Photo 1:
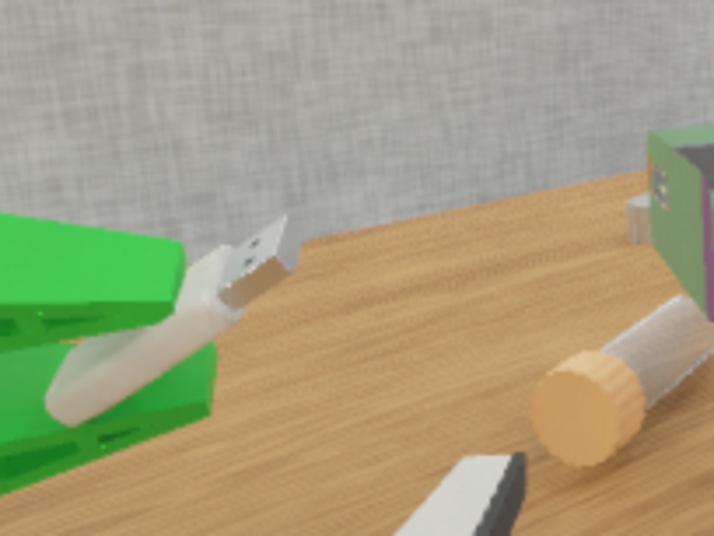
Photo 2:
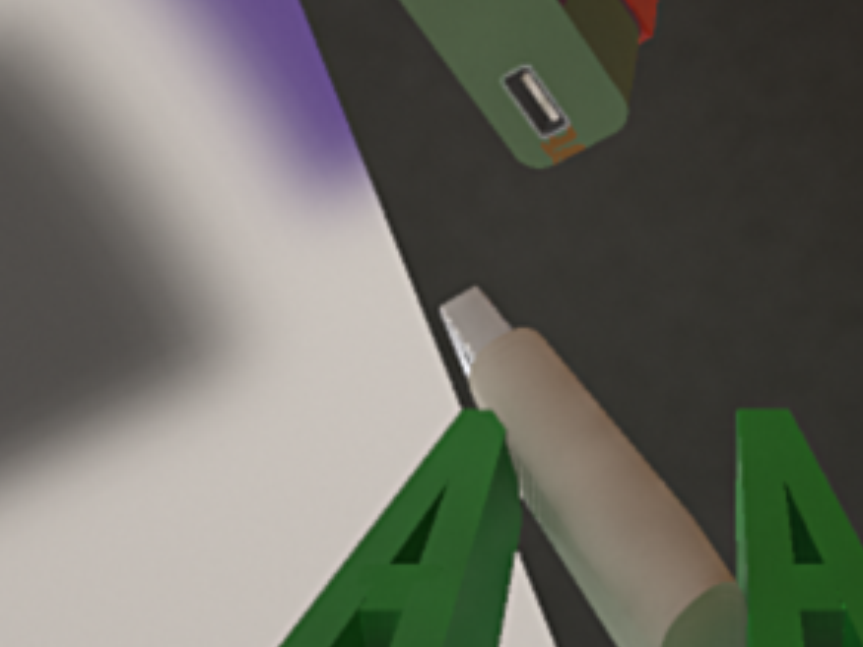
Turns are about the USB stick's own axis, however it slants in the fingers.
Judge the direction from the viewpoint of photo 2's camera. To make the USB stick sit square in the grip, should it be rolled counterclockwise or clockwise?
Clockwise
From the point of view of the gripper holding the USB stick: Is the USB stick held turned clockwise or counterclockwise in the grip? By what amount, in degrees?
14 degrees counterclockwise
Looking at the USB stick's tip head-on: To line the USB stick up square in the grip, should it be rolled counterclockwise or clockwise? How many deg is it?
14 degrees counterclockwise
